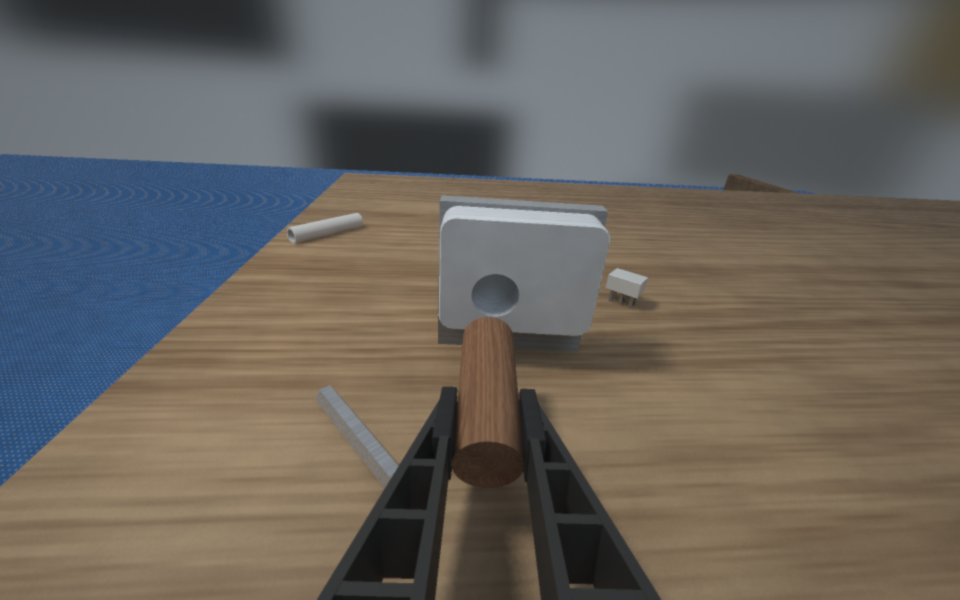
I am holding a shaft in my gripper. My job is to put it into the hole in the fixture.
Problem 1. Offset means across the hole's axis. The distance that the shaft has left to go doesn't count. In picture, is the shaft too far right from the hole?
No
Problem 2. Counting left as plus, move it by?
-4 mm
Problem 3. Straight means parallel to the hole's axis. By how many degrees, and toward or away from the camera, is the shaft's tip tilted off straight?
3 degrees, toward the camera.
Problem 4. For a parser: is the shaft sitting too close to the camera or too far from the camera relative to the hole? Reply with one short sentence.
It is too far from the camera.
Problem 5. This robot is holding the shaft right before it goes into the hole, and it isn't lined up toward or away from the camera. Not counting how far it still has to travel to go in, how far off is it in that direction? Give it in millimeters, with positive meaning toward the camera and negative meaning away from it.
-11 mm
